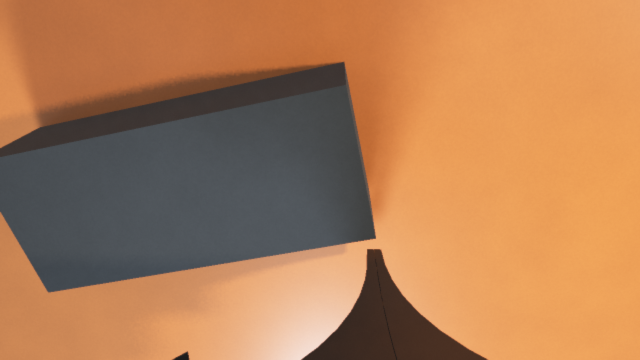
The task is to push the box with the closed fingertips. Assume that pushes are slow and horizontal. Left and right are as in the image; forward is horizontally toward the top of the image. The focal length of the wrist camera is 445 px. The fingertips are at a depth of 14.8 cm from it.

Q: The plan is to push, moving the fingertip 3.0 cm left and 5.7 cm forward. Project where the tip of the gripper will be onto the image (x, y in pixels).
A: (277, 84)

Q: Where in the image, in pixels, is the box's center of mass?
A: (194, 178)

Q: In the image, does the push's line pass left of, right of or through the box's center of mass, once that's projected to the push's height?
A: Right of it

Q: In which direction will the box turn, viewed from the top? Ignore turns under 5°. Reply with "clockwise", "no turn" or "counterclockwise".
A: counterclockwise

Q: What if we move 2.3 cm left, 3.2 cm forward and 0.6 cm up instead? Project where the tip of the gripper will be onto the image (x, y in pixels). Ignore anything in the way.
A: (301, 173)

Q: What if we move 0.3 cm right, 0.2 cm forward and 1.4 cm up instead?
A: (388, 276)

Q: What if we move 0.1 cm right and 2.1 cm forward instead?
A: (380, 198)

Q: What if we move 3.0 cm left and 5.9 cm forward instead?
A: (276, 74)

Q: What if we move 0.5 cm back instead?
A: (372, 267)
